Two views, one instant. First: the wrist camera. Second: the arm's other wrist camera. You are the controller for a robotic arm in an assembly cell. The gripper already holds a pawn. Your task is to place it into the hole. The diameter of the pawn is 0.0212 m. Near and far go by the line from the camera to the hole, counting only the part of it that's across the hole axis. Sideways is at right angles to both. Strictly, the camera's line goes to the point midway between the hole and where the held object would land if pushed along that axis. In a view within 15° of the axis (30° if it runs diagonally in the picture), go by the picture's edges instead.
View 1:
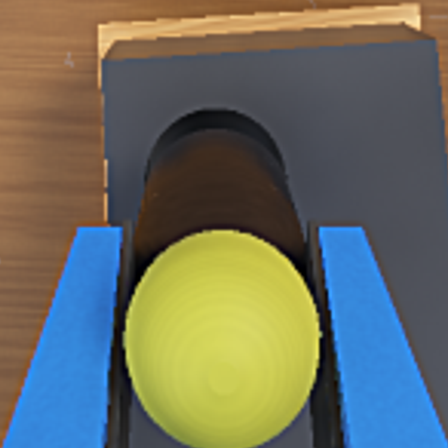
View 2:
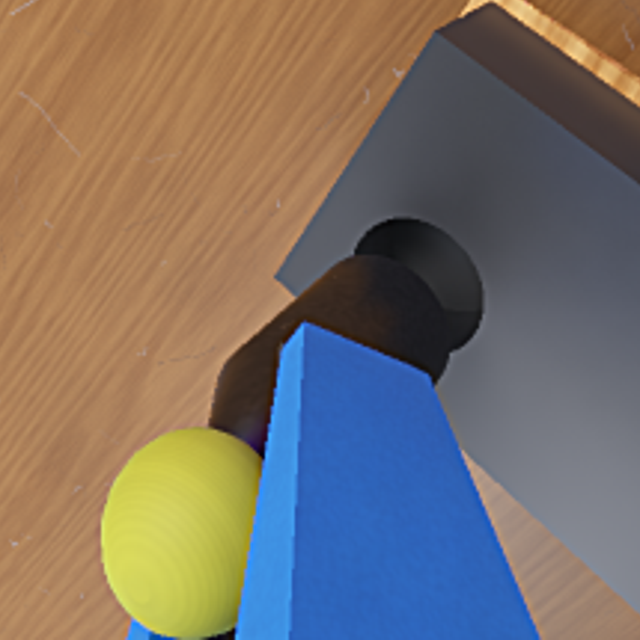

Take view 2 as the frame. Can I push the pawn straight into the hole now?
Yes. It's lined up and straight, so push it straight in.

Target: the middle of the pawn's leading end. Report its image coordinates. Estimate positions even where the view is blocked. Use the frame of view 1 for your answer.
[216, 205]

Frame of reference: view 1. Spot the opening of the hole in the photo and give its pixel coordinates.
[215, 181]

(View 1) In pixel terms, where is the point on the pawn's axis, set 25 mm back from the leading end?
[219, 261]

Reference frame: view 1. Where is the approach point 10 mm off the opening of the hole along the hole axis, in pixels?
[216, 199]

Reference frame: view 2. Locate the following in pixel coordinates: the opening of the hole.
[415, 286]

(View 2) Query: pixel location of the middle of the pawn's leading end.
[382, 324]

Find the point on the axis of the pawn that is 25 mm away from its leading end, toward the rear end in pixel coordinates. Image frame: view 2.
[299, 413]

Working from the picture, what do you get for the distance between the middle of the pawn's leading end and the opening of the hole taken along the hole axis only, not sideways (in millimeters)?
12.9

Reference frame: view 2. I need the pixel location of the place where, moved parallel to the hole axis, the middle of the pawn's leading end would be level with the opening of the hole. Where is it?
[415, 287]

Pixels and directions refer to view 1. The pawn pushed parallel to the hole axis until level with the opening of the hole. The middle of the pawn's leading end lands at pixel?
[215, 182]

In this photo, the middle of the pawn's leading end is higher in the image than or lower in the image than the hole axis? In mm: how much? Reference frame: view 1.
0.1 mm lower
